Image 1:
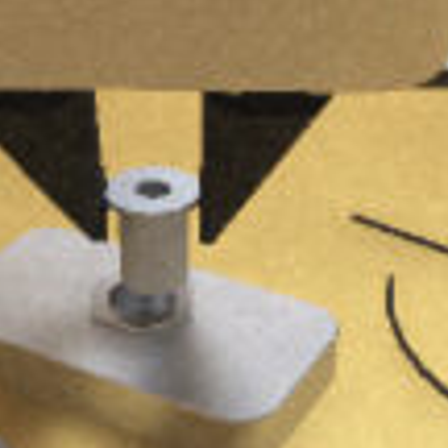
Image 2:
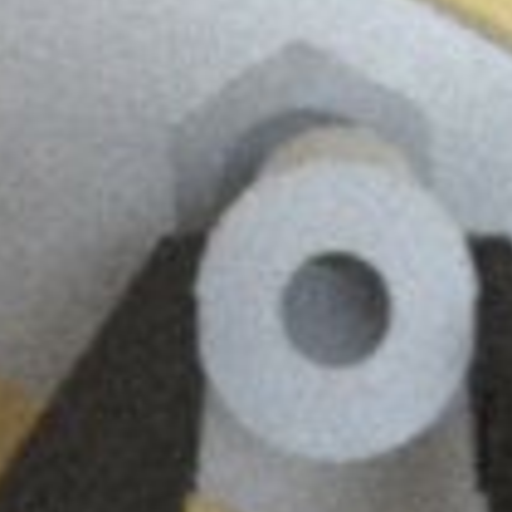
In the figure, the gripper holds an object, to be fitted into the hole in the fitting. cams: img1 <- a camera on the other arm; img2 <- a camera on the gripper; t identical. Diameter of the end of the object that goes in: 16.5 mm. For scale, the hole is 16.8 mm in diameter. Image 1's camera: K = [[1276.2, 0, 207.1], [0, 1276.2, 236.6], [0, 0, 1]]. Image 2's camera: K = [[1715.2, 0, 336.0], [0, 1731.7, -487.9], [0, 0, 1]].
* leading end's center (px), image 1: [154, 276]
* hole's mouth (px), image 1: [141, 296]
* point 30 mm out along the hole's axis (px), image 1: [139, 189]
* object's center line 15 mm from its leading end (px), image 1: [153, 222]
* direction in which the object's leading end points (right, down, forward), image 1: [-0.01, 0.86, 0.52]
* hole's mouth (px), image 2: [302, 198]
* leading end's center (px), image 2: [336, 219]
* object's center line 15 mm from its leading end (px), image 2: [336, 271]
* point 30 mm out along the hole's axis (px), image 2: [295, 305]
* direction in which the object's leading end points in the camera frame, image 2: [0.00, 0.12, 0.99]
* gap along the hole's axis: 6.1 mm
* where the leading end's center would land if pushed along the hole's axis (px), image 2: [336, 200]
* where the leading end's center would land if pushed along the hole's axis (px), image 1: [154, 297]
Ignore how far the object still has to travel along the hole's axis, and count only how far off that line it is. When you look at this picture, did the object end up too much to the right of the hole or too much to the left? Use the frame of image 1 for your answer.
right
